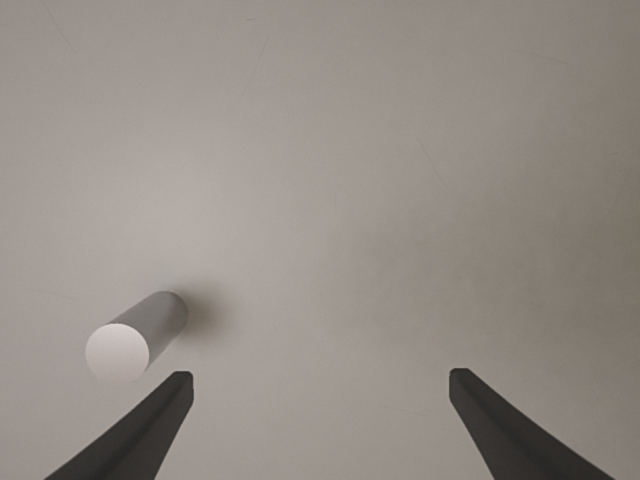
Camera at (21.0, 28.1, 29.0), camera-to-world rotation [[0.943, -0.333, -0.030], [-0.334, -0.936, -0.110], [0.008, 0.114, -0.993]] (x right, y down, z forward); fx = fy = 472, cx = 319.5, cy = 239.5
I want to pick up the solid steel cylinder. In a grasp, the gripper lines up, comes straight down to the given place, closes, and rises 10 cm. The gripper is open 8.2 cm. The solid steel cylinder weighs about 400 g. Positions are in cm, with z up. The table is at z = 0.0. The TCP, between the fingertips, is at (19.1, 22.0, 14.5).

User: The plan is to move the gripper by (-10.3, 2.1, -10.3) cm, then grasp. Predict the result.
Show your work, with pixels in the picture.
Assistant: Open fingertips: (49, 332) and (202, 330)
Their height above the table: 4.2 cm
Way in: clear.
The fingers overlap it by 2.9 cm from their tips.
Width at the pads: 3.0 cm
Once gripped, the pads press on it head-on.
Weight: about 400 g
Center of mass: (144, 331), 0.2 cm horizontally from the middle of where it's gripped
The pads can hold that.
Answer: It's held firmly, and lifts cleanly.

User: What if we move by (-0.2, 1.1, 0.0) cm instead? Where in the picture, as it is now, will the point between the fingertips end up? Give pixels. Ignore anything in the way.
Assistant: (304, 354)

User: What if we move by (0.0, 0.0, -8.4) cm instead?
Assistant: (319, 314)

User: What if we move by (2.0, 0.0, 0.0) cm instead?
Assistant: (380, 365)

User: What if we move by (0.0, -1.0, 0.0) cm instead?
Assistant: (331, 412)
